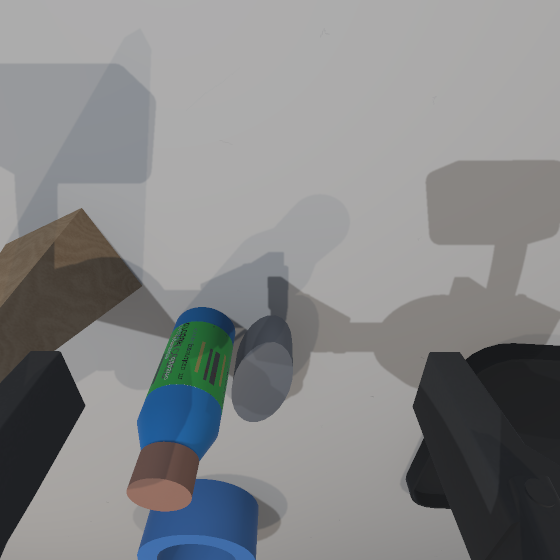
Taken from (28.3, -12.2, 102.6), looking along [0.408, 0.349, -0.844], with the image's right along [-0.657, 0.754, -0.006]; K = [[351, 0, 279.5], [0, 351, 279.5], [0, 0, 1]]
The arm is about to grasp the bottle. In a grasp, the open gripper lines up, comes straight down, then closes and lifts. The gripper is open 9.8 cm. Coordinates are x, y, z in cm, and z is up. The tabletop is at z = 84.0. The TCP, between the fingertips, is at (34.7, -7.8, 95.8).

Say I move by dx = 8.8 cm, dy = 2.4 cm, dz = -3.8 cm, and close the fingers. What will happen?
It's held firmly, and lifts cleanly.
